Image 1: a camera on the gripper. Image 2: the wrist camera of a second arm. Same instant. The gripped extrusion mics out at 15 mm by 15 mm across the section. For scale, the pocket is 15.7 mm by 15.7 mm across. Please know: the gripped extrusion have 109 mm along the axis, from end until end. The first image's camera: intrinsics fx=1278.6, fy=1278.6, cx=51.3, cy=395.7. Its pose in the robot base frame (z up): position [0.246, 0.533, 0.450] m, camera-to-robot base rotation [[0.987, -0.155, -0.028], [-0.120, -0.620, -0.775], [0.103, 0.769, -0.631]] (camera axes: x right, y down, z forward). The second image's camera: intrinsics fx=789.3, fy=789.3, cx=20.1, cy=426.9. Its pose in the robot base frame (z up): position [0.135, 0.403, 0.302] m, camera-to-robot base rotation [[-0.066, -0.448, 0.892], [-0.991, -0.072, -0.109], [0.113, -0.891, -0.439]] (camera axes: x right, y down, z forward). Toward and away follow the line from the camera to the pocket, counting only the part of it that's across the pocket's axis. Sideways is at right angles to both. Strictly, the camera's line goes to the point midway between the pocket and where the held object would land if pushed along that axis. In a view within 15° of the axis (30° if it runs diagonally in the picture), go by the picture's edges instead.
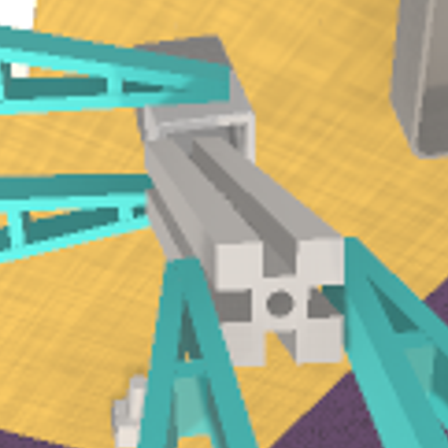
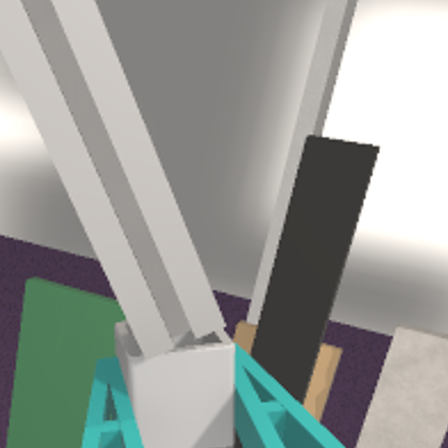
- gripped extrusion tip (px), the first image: (183, 176)
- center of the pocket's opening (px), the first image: (207, 163)
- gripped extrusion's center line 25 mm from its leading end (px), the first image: (197, 195)
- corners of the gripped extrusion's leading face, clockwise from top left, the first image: (144, 140), (220, 136), (221, 211), (146, 215)
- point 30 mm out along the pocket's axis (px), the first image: (235, 239)
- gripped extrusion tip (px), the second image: (179, 327)
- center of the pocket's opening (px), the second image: (171, 332)
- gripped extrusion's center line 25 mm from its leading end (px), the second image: (126, 205)
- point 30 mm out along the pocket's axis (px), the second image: (165, 172)
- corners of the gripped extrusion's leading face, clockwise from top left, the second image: (137, 327), (210, 295), (226, 326), (146, 360)
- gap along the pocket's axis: 3.1 mm
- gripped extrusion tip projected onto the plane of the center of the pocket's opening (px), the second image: (179, 342)
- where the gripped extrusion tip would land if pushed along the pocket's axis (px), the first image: (180, 169)

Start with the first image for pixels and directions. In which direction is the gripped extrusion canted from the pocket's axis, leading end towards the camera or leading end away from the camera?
away

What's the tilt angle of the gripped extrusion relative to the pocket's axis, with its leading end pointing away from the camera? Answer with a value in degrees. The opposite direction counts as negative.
20

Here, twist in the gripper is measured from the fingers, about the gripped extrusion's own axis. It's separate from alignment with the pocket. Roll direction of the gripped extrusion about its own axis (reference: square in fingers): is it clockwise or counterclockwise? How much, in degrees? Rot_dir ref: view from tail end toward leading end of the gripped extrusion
4° clockwise

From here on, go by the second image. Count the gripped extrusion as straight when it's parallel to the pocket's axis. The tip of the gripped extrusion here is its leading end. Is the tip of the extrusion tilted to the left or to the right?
The tip is tilted to the right.

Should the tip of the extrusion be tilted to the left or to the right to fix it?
The tip should be tilted to the left.
